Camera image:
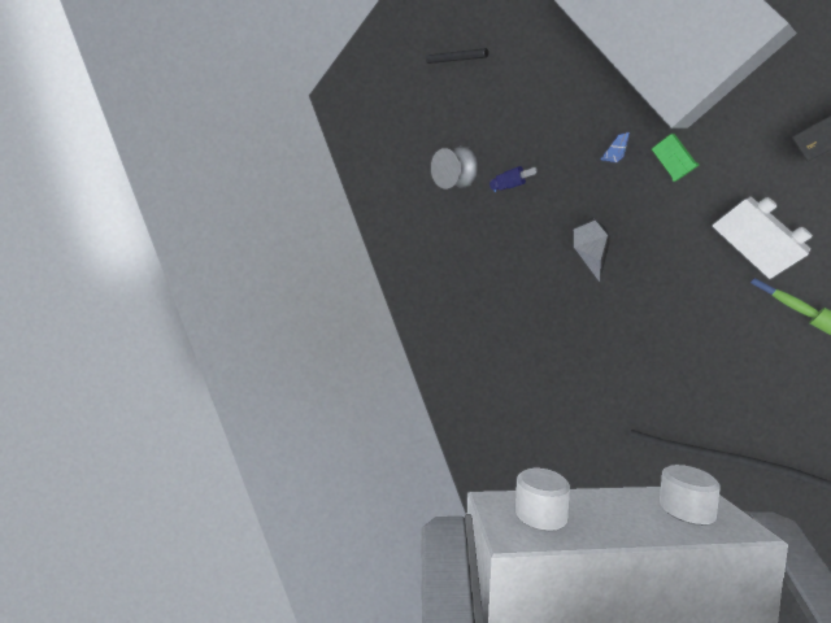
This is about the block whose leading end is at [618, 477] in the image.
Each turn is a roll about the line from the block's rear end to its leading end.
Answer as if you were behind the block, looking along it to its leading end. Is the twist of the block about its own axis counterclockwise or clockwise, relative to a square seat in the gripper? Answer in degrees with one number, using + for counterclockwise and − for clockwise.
-4

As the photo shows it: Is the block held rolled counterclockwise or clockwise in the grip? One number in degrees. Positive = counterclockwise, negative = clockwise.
4

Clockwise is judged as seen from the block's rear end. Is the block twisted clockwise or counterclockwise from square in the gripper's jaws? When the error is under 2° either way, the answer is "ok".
Clockwise

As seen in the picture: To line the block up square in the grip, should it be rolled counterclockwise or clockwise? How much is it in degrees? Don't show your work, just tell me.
4° clockwise
